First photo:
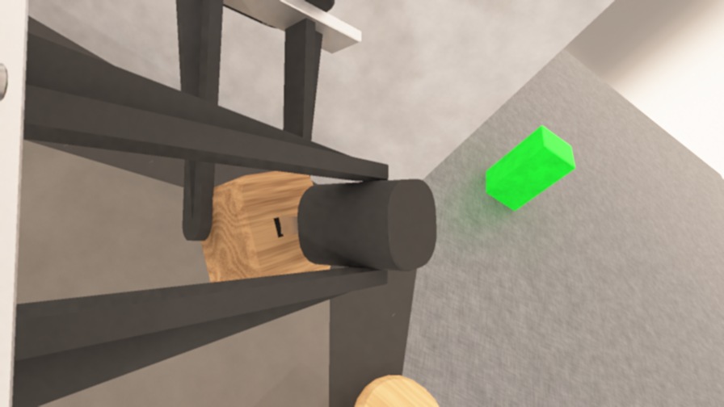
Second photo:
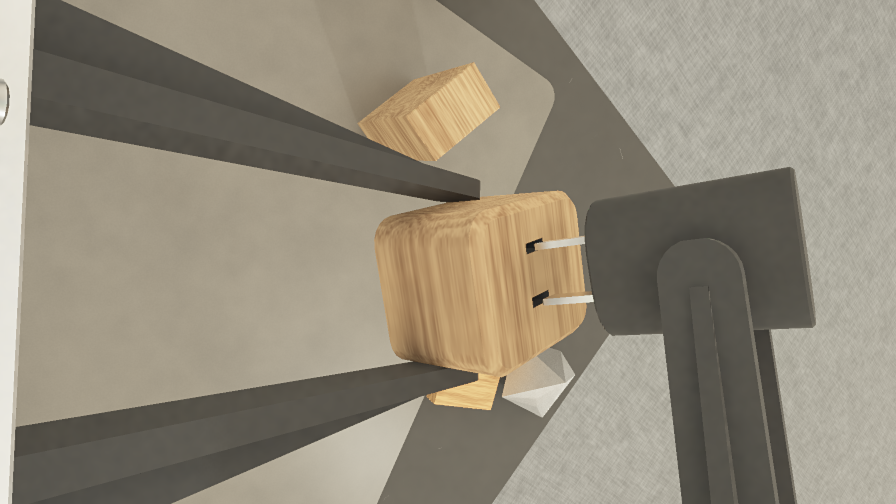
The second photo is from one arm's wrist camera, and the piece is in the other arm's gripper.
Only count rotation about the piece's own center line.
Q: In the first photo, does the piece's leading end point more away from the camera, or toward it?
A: Away
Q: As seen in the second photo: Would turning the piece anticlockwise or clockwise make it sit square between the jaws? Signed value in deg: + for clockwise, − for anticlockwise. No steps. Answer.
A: 6
